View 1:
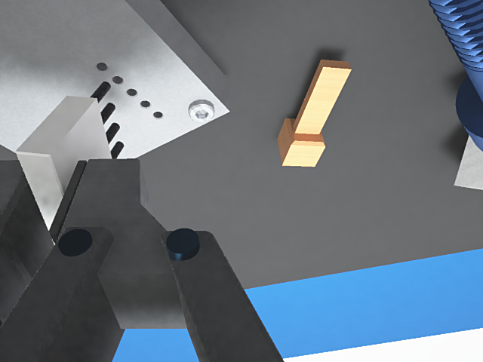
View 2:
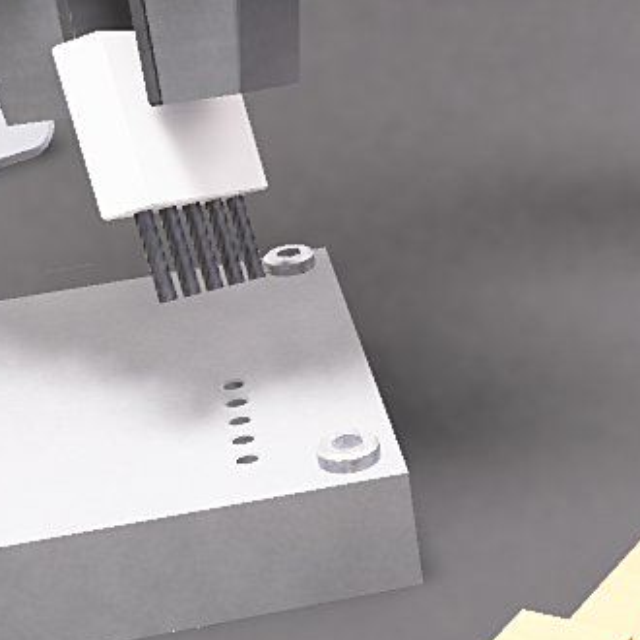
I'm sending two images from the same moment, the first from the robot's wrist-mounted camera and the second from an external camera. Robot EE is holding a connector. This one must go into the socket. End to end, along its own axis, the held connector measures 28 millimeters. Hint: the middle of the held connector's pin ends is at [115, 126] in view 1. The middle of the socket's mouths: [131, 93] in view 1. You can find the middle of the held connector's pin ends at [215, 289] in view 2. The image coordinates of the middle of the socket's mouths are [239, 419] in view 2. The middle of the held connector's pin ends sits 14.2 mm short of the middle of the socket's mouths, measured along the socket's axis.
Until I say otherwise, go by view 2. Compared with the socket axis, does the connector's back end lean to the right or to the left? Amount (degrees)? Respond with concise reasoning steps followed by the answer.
Leading end at [215, 289]
20 mm back along its center line: [164, 114]
If it were straight, that would be at [183, 115]
The difference has a component of 18.8 px to the left
At about 9.27 px/mm, that's 18.8 / 9.27 = 2.0 mm
Its back end leans asin(2.0 / 20) = 6° that way, so its leading end points to the right
=> 6° left
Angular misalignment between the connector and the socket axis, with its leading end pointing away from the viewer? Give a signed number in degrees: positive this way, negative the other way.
-21
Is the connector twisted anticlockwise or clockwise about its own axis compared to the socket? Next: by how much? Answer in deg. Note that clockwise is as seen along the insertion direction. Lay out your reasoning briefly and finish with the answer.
Across its leading end, its midline runs from [208, 291] to [222, 287]
Matched to the socket, that would run from [206, 291] to [223, 287]
So it's rolled about 29° clockwise
=> 29° clockwise
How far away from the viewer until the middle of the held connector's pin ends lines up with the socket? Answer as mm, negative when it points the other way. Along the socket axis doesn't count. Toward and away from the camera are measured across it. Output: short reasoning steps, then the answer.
View 2: leading end at [215, 289], socket at [239, 419]
View 1: leading end at [115, 126], socket at [131, 93]
Let g be the gap along the axis, d the offset away from view 2's camera, and s the offset to the right in view 2
s ≈ 0.0 mm
In view 2 it looks 14.8 mm out along the axis: 0.91 g + 0.42 d = 14.8
In view 1 it looks 7.6 mm out along the axis: 0.7 g - 0.52 d - 0.49 s = 7.6
Solving: g = 14.2 mm, d = 4.5 mm
=> -4.5
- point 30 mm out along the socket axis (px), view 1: [127, 193]
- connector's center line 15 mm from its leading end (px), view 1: [87, 167]
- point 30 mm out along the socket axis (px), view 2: [192, 166]
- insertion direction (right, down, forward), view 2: [0.10, 0.87, 0.48]
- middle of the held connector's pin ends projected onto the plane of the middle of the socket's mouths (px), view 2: [236, 402]
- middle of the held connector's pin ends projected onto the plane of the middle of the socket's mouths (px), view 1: [118, 82]
